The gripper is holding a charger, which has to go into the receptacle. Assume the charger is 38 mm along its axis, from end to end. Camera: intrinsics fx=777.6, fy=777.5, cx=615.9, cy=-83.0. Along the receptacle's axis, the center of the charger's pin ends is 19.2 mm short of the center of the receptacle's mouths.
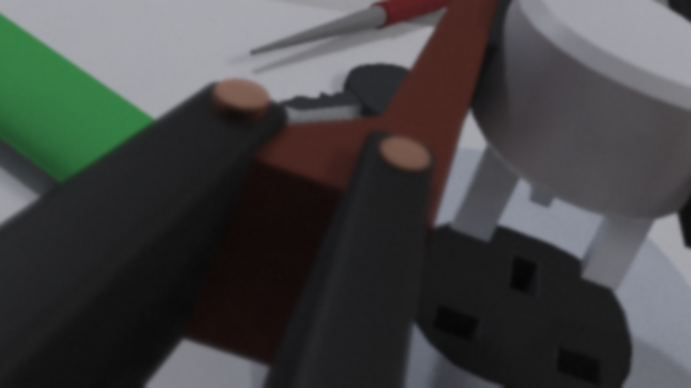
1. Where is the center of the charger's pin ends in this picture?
(537, 217)
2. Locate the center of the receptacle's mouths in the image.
(522, 302)
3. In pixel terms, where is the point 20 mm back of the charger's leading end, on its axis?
(587, 118)
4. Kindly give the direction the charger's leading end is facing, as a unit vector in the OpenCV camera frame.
[-0.43, 0.88, 0.18]
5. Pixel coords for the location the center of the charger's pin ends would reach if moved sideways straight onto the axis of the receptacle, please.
(566, 216)
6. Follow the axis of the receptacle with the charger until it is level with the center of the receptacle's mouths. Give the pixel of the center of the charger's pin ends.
(492, 306)
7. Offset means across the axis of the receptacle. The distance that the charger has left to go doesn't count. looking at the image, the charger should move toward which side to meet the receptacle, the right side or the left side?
the right side
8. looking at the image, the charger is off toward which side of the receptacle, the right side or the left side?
the left side
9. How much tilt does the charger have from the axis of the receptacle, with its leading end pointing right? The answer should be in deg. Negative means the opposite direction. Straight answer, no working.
0
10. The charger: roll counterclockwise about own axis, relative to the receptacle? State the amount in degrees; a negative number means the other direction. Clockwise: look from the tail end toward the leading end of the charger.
0
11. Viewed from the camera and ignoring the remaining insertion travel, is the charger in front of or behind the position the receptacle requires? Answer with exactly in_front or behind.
in_front
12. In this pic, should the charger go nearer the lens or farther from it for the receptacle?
Farther
